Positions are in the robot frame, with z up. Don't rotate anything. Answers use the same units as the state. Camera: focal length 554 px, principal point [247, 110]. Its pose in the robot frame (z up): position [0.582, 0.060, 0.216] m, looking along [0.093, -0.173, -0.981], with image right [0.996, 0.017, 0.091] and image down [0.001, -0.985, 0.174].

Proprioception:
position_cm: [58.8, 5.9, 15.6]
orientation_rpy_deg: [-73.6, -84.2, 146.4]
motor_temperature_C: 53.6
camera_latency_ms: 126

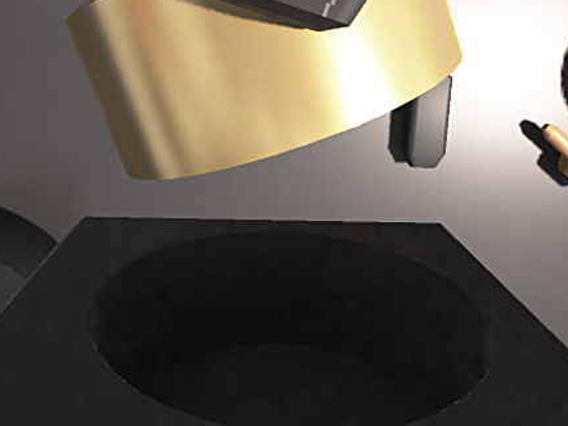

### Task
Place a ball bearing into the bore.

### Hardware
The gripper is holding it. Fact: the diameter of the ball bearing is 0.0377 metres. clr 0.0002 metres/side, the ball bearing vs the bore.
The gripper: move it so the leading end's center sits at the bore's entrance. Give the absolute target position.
[58.7, 4.1, 16.5]

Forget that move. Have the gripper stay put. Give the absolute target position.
[58.8, 5.9, 15.6]
